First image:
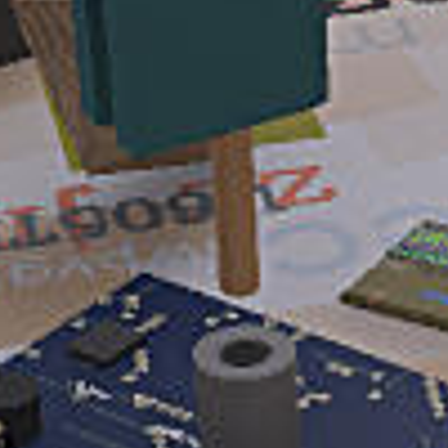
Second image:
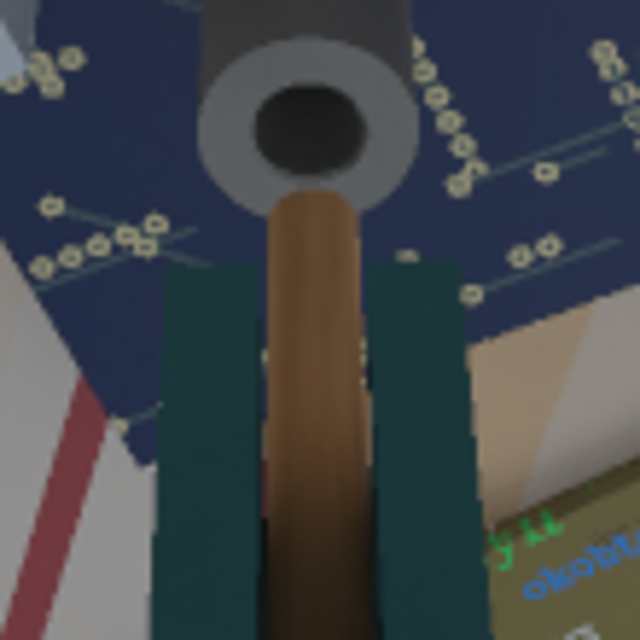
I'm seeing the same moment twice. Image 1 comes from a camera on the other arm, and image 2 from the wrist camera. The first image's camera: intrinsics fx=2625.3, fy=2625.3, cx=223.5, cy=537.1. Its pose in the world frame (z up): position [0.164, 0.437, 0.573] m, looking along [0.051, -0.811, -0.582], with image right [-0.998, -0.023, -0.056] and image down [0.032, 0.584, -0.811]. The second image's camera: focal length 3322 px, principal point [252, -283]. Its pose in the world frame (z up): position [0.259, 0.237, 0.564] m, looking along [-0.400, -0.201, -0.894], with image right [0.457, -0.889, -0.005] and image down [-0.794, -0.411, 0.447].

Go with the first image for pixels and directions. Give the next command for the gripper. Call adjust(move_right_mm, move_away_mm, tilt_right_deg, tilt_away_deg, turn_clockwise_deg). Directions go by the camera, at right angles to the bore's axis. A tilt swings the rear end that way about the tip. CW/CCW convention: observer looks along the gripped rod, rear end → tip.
adjust(0.1, -0.1, 0, 0, 0)
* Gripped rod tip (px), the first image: [239, 288]
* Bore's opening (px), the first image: [244, 352]
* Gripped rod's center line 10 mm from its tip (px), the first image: [235, 206]
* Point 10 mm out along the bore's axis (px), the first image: [239, 272]
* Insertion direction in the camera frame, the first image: [0.06, 0.81, 0.58]
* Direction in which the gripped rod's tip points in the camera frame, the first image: [0.05, 0.81, 0.58]
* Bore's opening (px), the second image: [308, 132]
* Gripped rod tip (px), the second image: [313, 222]
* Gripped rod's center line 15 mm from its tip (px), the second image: [316, 418]
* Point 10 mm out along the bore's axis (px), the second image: [310, 248]
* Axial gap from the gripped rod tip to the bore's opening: 8 mm
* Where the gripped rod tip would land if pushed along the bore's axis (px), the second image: [311, 131]
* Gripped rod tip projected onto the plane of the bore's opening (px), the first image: [243, 351]
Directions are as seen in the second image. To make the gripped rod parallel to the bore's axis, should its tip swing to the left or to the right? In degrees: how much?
0.1 deg left
